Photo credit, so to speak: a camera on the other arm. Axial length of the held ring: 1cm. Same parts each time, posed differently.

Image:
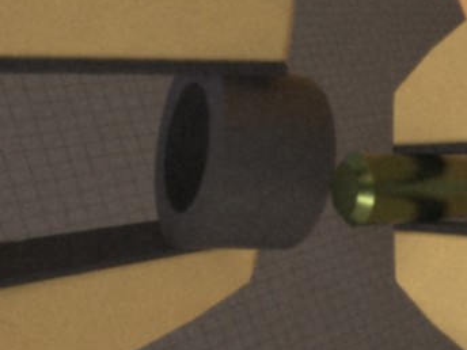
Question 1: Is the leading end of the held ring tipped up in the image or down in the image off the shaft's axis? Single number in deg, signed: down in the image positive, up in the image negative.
7
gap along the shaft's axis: 7.5 mm

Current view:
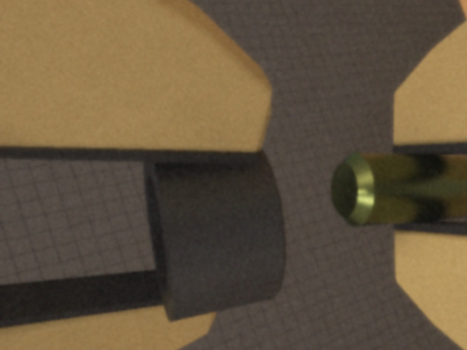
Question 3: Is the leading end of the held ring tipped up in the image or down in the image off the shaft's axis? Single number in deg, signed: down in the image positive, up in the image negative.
-4
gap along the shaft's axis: 8.5 mm

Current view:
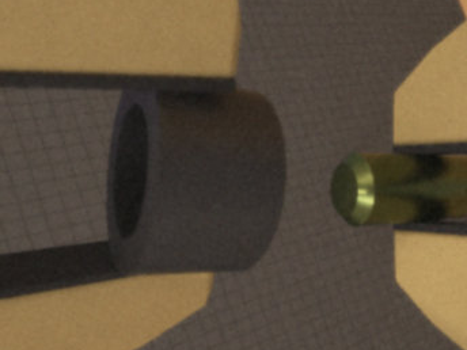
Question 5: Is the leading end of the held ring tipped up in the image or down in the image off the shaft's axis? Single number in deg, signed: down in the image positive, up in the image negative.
6
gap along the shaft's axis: 11.6 mm

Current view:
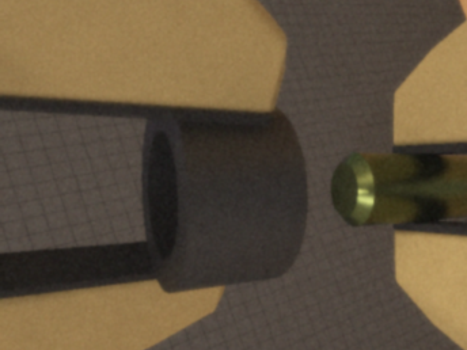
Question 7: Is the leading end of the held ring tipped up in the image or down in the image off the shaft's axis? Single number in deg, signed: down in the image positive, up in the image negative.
0
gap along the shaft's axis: 8.9 mm

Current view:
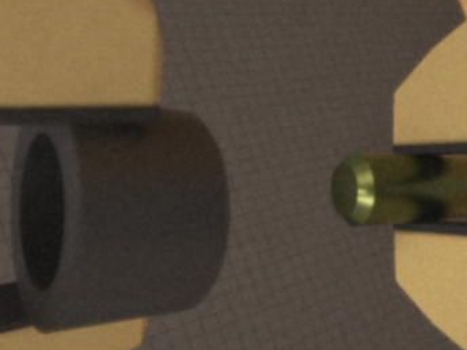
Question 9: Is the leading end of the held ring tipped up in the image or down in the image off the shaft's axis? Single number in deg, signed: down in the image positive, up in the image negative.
2
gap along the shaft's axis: 18.1 mm

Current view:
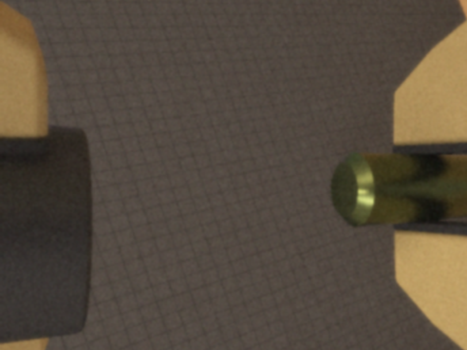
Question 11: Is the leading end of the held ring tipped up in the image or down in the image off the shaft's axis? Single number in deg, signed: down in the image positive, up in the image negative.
3
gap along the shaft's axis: 25.1 mm

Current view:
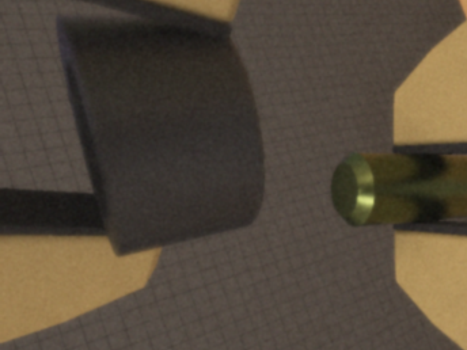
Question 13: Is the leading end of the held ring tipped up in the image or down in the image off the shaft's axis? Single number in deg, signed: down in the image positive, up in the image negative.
-10
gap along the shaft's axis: 15.1 mm

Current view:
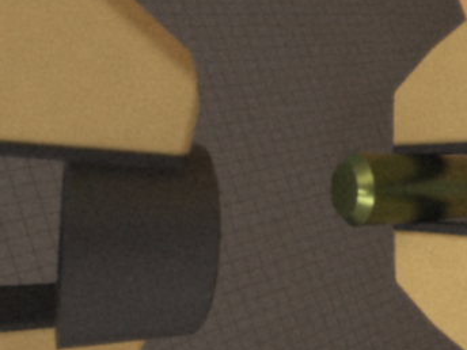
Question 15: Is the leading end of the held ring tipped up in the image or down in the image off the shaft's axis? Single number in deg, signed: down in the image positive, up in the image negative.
5
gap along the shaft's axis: 16.5 mm
